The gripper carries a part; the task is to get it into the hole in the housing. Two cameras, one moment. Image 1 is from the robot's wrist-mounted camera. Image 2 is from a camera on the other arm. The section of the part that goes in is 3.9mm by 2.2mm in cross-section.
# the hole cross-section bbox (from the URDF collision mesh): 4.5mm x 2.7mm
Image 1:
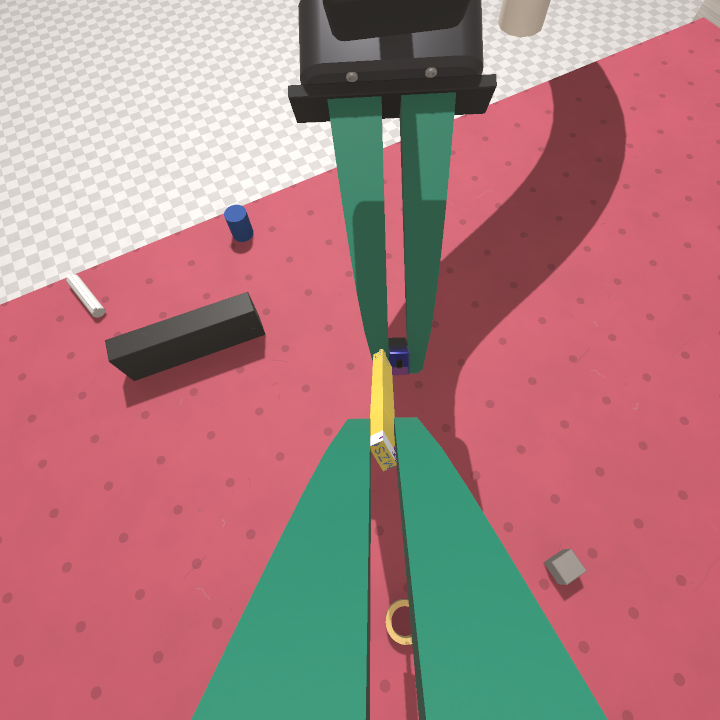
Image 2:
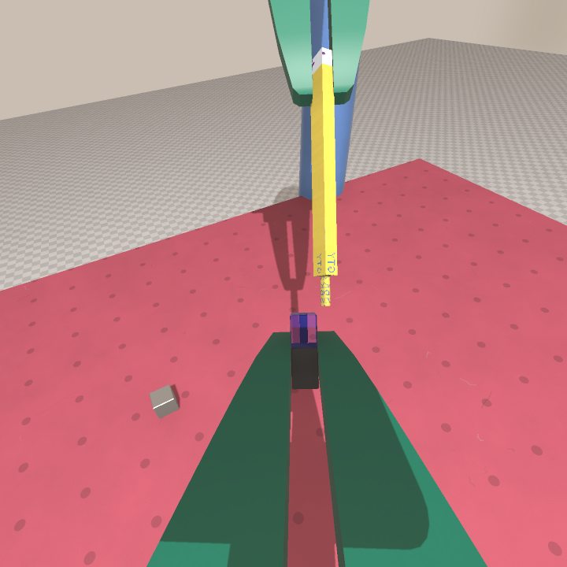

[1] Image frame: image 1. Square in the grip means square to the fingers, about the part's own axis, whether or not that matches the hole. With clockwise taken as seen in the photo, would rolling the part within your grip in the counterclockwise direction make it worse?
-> Yes
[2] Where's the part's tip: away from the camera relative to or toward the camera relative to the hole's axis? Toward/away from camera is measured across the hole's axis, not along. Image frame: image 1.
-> toward
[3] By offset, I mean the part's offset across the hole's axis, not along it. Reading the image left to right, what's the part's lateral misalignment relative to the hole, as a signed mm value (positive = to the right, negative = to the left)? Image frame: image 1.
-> -6.7 mm
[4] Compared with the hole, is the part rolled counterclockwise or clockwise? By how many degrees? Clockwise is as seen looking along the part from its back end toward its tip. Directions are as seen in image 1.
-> Hard to tell from this view: somewhere between 17° counterclockwise and 45° counterclockwise. I'd look again from closer, or from another side.
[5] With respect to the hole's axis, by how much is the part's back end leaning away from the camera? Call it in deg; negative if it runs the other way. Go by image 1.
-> 1
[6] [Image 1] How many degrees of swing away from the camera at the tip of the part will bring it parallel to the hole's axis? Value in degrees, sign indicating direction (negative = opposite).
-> 1
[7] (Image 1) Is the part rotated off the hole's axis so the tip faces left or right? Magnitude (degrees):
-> 1° right
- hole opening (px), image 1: [399, 364]
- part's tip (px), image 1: [382, 352]
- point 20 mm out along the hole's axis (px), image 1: [402, 380]
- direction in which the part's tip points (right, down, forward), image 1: [0.05, -0.34, 0.94]
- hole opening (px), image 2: [303, 313]
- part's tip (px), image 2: [325, 305]
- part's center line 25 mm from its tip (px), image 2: [324, 228]
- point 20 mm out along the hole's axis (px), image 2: [301, 254]
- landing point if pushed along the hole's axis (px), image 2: [325, 314]
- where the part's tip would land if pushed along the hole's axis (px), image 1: [382, 351]
